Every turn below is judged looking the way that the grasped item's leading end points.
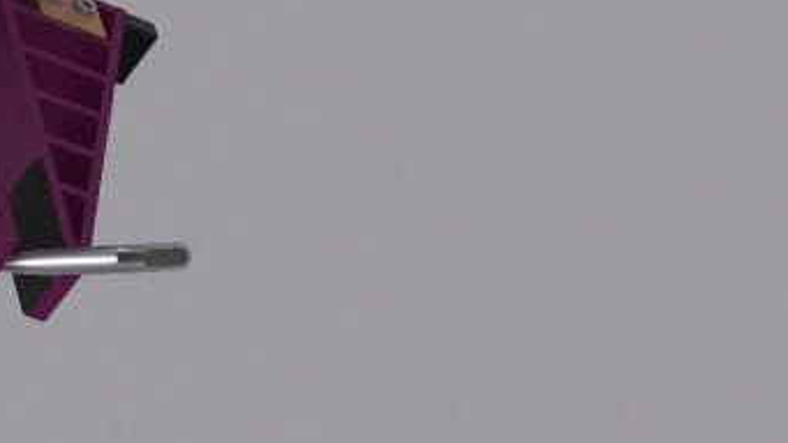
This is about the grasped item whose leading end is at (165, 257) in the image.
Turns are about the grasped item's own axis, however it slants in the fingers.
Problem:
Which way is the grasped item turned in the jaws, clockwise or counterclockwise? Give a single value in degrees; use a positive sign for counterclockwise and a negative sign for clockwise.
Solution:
-20
